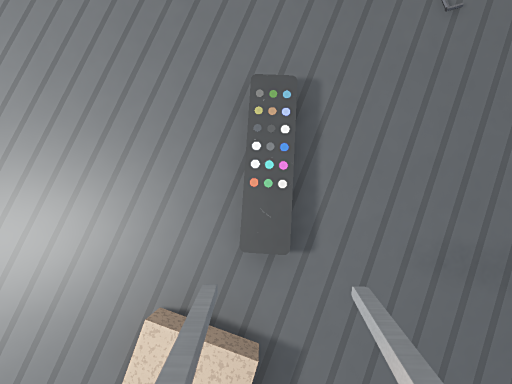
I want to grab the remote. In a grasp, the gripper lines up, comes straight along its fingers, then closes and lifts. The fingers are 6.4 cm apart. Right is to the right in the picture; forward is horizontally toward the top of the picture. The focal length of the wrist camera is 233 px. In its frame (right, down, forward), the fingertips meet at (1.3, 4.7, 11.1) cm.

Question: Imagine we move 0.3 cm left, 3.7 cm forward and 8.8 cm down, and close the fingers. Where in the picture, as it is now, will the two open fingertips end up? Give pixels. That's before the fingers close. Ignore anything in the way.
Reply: (234, 214) and (308, 215)

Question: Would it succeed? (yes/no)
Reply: yes

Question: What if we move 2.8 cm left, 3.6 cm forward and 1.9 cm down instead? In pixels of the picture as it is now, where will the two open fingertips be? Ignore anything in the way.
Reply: (178, 213) and (287, 214)

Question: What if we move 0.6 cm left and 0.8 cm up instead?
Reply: (199, 293) and (344, 296)
